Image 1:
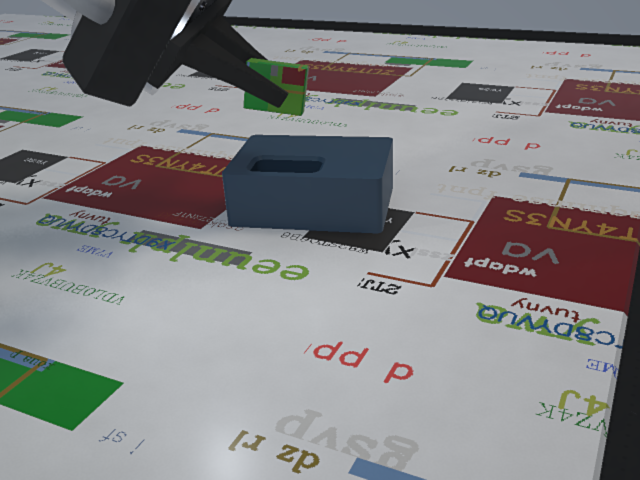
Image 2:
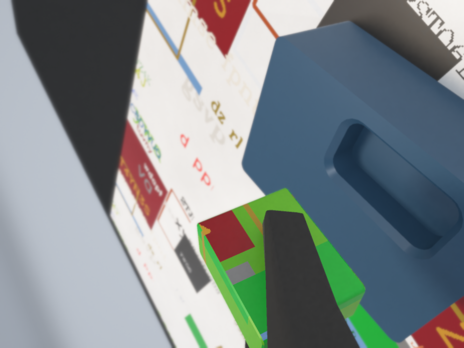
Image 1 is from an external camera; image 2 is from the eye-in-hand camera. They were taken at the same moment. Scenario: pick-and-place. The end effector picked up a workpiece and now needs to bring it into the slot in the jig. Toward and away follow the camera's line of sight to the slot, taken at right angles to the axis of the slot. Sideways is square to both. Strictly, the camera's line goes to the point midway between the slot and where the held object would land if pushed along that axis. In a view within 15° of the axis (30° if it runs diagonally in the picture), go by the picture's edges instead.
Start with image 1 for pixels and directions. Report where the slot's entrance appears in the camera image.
(286, 163)
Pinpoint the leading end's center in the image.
(274, 110)
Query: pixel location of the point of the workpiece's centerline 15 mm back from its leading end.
(276, 82)
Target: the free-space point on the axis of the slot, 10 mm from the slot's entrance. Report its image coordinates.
(284, 146)
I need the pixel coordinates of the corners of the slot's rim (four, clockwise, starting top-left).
(257, 156), (323, 157), (316, 171), (247, 169)
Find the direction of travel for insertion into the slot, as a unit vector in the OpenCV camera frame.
[0.05, 0.88, 0.47]
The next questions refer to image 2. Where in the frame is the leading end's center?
(317, 247)
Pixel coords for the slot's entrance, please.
(383, 187)
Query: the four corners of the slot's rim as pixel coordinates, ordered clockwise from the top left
(349, 118), (462, 215), (418, 258), (324, 166)
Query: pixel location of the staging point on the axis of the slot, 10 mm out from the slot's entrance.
(360, 200)
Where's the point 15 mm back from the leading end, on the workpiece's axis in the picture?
(264, 272)
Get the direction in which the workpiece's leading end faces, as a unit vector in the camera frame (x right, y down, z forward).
[0.89, -0.33, 0.30]
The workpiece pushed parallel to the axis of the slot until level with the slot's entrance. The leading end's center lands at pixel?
(394, 201)
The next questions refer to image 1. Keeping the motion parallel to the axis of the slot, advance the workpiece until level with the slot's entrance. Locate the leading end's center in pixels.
(278, 162)
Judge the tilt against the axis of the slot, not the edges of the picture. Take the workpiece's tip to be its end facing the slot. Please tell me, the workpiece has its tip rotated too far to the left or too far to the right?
Too far to the left.
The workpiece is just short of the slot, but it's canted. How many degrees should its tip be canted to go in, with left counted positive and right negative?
-10°
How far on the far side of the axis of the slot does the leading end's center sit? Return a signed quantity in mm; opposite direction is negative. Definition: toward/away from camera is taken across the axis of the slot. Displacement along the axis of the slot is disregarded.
2.1
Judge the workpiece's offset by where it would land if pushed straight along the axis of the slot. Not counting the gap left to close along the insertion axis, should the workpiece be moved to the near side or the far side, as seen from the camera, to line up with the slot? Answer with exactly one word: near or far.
near
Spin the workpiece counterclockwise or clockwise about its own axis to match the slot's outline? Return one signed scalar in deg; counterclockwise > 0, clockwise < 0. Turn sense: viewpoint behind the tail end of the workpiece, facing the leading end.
-6
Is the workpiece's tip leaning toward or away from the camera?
It's leaning toward the camera.
